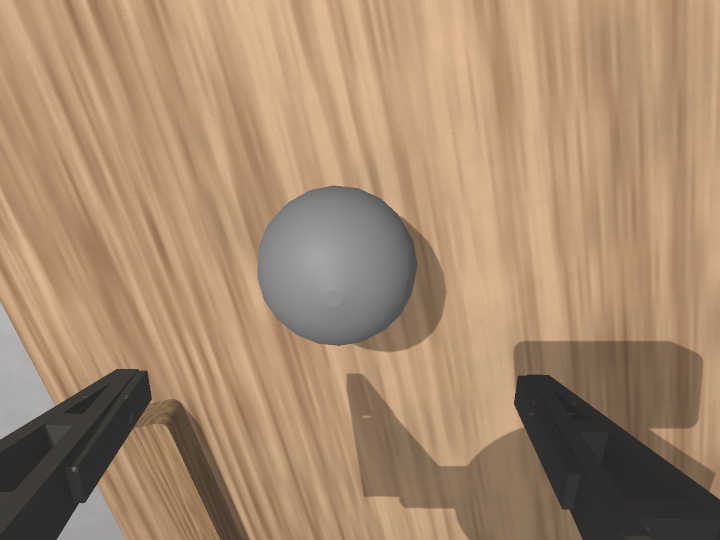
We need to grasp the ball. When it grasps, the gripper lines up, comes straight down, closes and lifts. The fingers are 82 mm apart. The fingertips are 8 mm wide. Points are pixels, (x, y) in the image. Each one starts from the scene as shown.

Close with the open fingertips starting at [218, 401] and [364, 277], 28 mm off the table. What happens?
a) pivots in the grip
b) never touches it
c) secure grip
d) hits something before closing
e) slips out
d

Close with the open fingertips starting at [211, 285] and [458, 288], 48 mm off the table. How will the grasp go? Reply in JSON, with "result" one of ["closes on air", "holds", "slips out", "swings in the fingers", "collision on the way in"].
{"result": "slips out"}

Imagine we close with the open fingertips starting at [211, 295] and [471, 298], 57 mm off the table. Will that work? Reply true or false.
false
